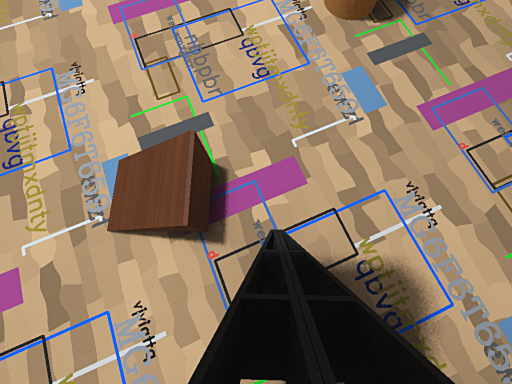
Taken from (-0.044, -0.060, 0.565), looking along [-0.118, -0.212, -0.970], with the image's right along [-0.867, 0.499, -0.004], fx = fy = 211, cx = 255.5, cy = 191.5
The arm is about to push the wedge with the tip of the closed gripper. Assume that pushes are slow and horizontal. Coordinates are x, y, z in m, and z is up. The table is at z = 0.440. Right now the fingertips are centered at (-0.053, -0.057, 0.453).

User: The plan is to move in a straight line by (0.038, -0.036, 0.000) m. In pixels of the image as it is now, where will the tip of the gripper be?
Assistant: (179, 217)

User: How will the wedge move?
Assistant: It slides, and turns clockwise by about 25° (seen from above).
